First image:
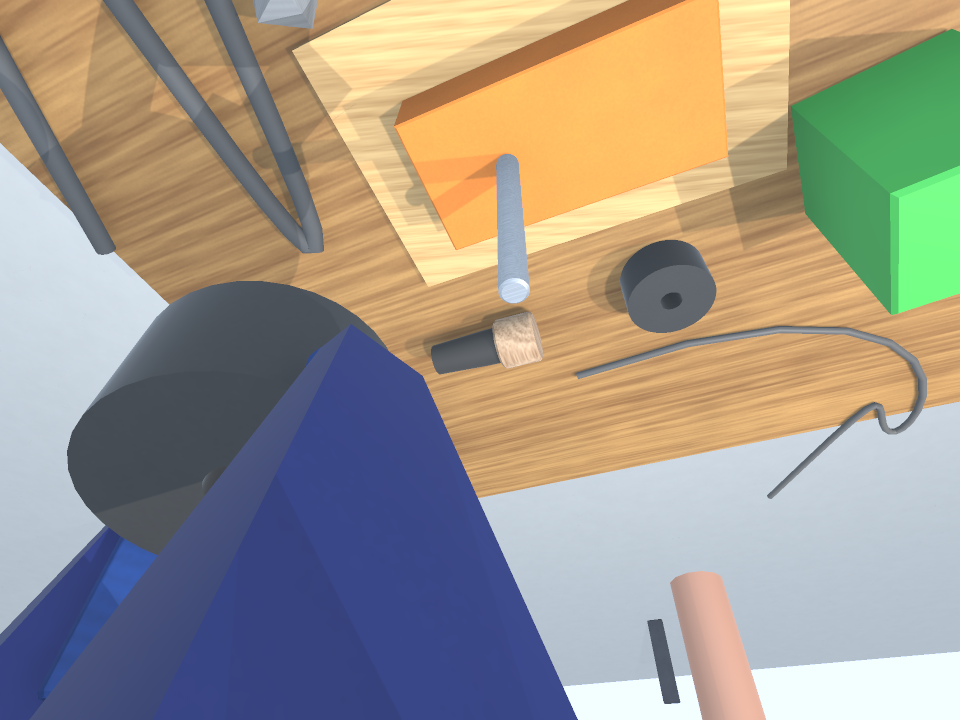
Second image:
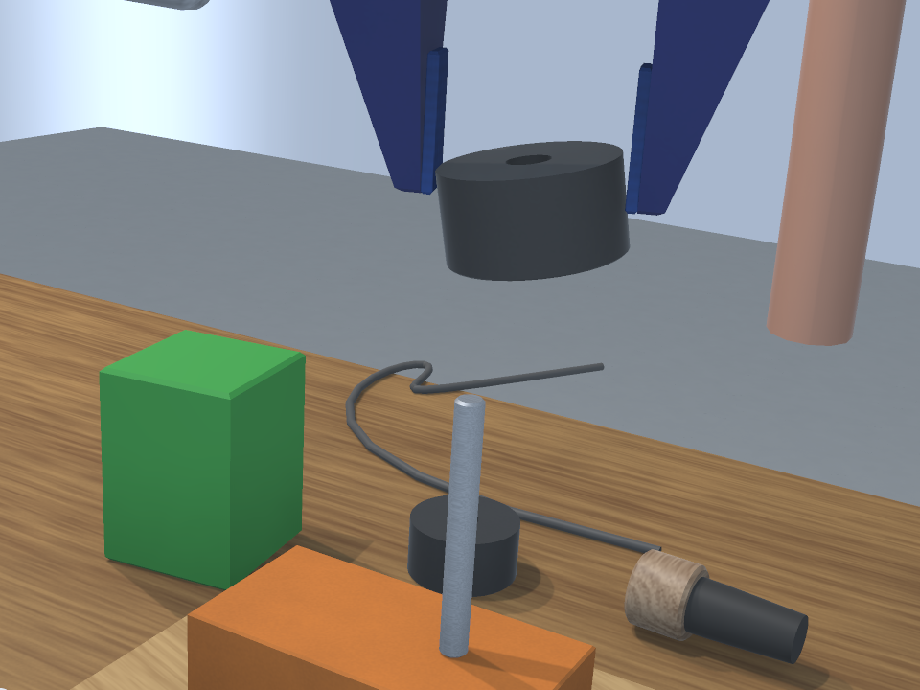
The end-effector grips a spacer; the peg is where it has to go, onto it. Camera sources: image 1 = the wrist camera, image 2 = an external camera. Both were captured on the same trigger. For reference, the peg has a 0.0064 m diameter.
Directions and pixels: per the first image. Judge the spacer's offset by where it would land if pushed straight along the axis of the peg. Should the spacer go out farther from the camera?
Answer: Yes
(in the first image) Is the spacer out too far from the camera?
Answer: No
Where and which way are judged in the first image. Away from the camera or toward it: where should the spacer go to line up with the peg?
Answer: Away from it
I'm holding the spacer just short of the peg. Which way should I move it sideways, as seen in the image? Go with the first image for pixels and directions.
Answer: Right.
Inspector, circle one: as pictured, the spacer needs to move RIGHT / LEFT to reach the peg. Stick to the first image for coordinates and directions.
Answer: Right
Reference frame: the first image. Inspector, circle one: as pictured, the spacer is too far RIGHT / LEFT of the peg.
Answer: Left
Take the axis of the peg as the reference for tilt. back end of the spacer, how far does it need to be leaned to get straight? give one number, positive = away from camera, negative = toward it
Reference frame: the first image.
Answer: +9°
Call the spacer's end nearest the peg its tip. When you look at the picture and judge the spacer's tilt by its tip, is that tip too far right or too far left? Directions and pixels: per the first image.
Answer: The tip is too far left.
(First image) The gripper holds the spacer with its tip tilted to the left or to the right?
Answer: The tip is tilted to the left.
